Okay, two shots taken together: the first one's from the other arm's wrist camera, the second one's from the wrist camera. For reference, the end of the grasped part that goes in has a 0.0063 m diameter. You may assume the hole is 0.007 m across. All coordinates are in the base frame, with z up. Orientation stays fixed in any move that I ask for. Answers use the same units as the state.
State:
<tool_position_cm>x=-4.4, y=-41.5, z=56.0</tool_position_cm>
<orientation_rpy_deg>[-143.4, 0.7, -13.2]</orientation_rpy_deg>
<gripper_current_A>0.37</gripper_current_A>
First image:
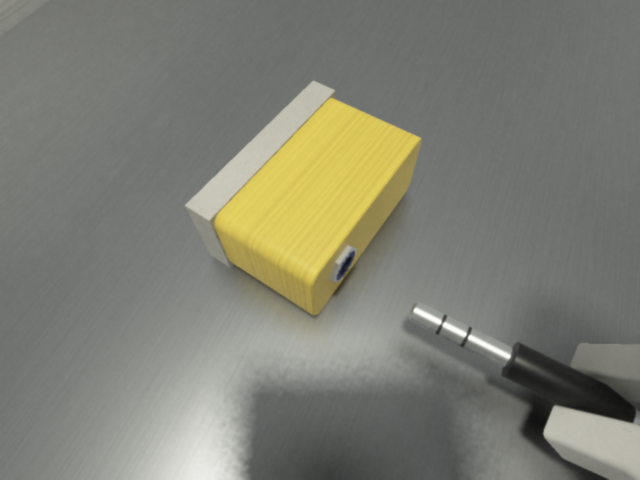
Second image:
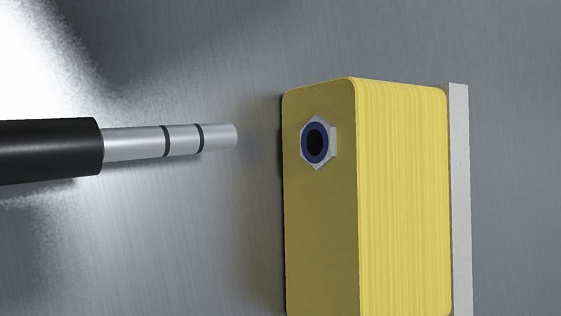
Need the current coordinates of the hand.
x=-4.4, y=-41.5, z=56.0

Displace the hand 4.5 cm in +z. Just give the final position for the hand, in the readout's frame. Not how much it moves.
x=-4.4, y=-41.5, z=60.5
